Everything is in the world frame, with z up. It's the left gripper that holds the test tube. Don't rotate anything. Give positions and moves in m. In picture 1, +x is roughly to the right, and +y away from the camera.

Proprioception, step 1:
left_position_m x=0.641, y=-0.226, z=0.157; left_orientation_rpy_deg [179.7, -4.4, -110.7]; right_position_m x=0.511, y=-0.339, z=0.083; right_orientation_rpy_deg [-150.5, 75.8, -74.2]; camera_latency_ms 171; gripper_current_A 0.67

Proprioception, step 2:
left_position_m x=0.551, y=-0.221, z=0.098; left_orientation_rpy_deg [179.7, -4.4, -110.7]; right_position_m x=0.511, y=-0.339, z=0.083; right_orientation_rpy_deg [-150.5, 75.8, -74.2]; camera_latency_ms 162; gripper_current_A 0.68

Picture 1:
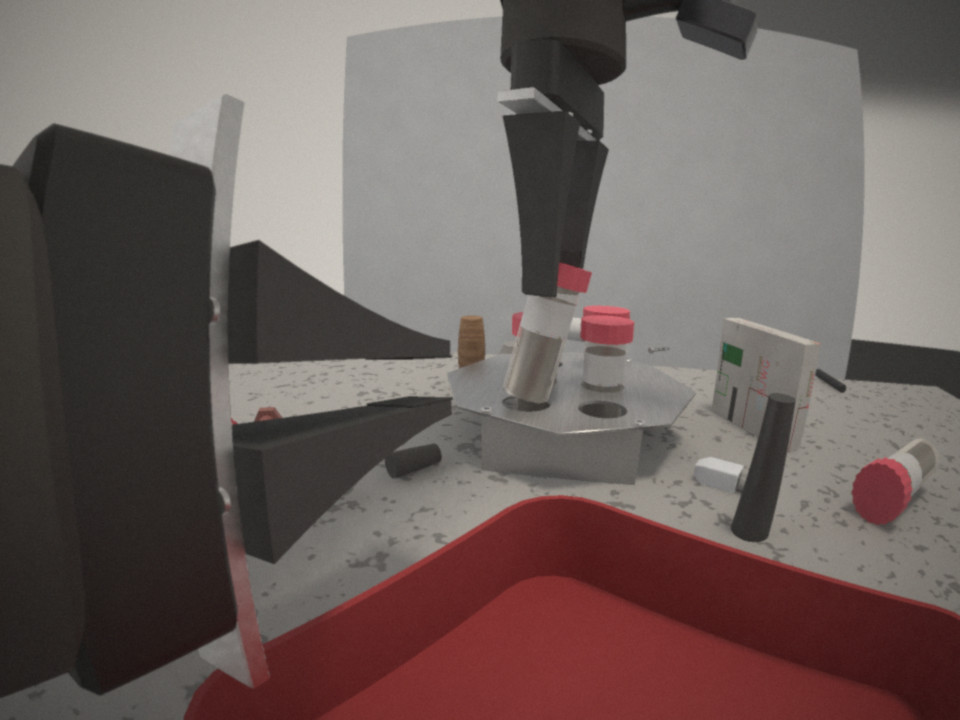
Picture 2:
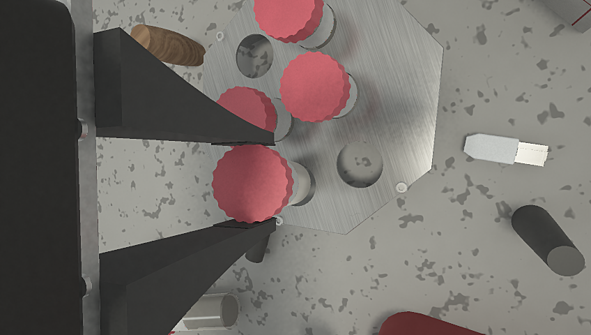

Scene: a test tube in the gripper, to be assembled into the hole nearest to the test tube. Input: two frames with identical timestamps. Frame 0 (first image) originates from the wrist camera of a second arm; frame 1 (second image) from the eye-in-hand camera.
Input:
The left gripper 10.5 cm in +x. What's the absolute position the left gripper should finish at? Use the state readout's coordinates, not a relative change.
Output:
x=0.656, y=-0.221, z=0.098

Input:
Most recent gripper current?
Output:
0.68 A
